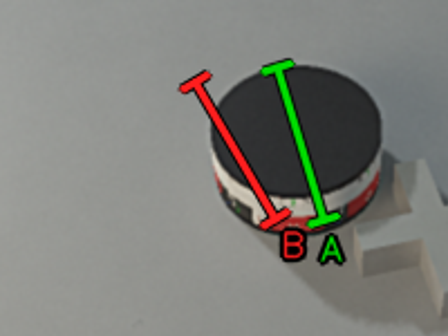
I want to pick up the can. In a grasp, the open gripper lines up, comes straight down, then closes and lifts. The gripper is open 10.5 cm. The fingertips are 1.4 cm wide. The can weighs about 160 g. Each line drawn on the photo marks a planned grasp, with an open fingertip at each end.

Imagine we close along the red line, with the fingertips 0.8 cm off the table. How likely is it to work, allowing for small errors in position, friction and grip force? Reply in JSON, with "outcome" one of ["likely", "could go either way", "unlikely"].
{"outcome": "unlikely"}
